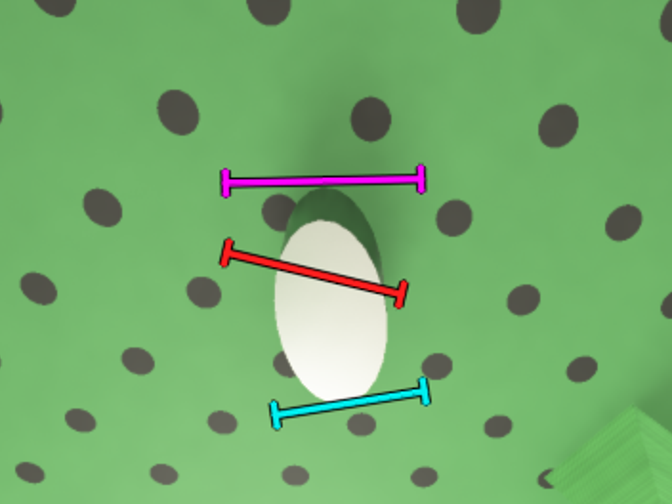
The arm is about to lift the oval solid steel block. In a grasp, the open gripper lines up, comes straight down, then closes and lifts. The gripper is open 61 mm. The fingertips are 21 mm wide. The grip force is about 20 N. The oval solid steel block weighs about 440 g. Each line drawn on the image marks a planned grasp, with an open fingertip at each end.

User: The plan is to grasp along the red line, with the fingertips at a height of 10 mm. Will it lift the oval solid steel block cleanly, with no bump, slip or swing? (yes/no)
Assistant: yes
